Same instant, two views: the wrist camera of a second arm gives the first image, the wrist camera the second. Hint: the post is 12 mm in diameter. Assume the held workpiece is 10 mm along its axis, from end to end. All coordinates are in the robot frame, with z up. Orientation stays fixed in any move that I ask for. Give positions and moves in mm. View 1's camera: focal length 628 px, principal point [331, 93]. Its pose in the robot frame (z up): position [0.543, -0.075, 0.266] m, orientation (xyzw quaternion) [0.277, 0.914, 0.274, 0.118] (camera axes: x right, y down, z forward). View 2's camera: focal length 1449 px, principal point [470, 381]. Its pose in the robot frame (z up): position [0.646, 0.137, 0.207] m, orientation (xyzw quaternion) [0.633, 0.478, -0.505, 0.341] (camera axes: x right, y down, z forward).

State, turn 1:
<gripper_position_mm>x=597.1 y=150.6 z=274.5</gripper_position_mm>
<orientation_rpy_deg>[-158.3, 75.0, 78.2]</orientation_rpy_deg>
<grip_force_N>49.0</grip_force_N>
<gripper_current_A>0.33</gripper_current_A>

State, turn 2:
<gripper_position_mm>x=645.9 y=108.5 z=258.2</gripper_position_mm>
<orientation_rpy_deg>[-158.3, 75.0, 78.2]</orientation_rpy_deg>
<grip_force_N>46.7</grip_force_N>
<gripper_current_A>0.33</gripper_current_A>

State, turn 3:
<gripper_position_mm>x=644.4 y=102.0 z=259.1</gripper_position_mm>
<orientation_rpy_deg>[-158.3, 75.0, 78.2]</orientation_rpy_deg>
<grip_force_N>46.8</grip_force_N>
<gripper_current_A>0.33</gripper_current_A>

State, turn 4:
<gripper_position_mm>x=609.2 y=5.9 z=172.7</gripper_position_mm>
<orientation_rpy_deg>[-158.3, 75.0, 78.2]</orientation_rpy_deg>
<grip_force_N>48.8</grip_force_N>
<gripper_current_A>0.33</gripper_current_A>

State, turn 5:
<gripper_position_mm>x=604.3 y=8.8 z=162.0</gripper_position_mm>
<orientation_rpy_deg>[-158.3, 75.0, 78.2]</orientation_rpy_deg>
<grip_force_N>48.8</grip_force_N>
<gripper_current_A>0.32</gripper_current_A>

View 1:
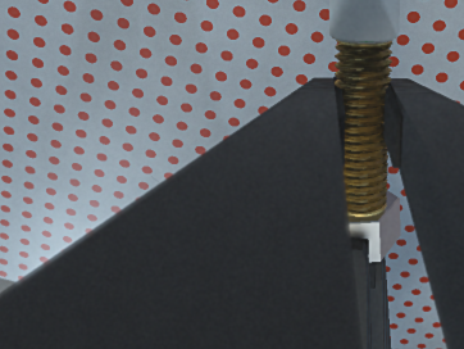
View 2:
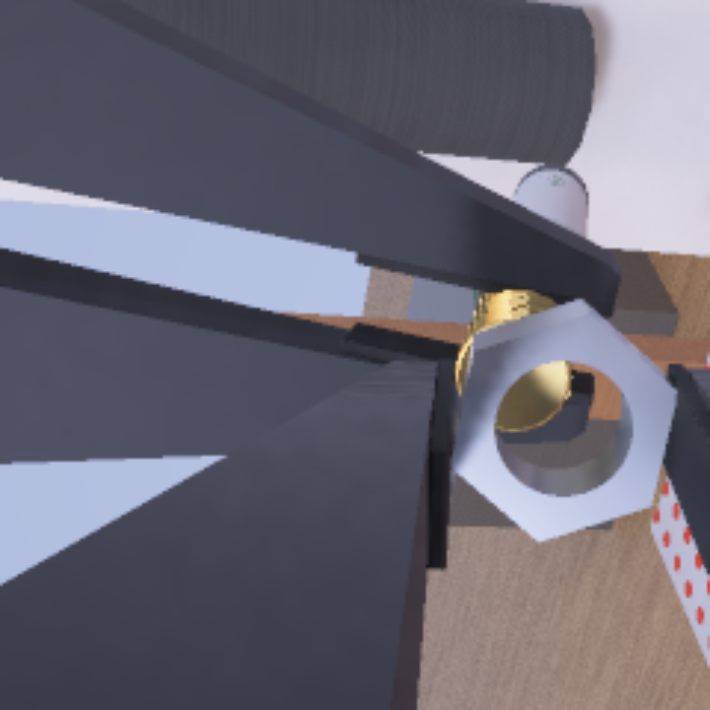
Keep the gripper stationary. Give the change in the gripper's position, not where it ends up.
x=0.0 y=0.0 z=0.0
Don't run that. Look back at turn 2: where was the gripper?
x=645.9 y=108.5 z=258.2
